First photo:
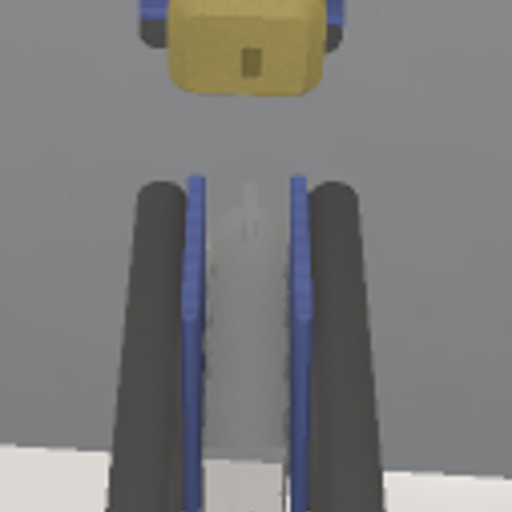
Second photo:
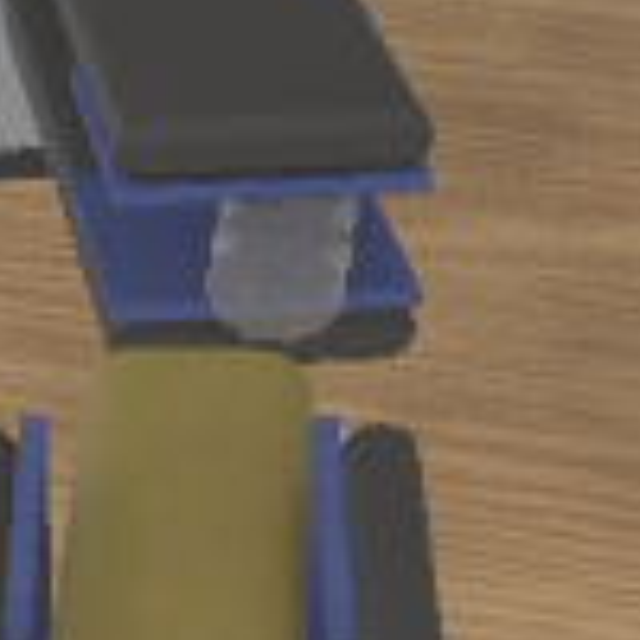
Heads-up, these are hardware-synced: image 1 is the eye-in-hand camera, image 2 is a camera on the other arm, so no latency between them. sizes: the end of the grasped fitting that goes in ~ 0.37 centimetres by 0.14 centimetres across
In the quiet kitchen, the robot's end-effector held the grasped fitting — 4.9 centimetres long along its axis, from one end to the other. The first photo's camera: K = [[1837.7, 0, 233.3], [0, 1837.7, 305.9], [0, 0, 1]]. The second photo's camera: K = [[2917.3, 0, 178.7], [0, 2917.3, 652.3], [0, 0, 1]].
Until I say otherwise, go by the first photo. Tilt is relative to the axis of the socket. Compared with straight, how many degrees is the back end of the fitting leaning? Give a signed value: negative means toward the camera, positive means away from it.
+3°

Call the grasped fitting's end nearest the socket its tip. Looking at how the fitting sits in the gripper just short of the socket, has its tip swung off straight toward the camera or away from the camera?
Its tip has swung 3° toward the camera.

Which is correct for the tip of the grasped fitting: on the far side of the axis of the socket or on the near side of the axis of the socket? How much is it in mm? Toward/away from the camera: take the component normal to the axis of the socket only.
2.8 mm to the far side

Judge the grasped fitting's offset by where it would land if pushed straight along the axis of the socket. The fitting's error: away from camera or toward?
Away from the camera.

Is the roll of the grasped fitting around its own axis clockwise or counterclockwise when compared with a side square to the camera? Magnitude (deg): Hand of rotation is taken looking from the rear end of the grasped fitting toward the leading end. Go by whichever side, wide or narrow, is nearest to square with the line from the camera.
Hard to tell from this view: probably between 16° clockwise and 19° counterclockwise. I'd look again from closer, or from another side.

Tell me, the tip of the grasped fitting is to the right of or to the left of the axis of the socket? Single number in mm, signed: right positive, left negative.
0.1

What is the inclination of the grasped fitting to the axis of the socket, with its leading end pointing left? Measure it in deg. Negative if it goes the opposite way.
0

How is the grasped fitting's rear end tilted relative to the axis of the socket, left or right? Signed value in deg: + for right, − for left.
0

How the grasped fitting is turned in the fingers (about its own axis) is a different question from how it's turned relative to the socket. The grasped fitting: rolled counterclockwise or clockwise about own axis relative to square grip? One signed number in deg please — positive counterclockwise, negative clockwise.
0
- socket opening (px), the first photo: (250, 64)
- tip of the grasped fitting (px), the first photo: (250, 195)
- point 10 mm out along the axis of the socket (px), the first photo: (250, 130)
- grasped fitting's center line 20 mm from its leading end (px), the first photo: (246, 356)
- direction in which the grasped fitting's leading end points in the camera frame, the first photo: [0.02, -0.78, 0.62]
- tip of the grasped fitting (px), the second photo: (268, 331)
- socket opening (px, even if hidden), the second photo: (217, 453)
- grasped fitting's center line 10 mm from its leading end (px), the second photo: (279, 262)
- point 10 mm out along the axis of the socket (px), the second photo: (223, 374)
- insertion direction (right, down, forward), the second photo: [-0.05, 0.58, -0.81]
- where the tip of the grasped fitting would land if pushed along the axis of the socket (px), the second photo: (261, 457)
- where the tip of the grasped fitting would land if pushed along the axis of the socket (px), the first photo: (252, 84)
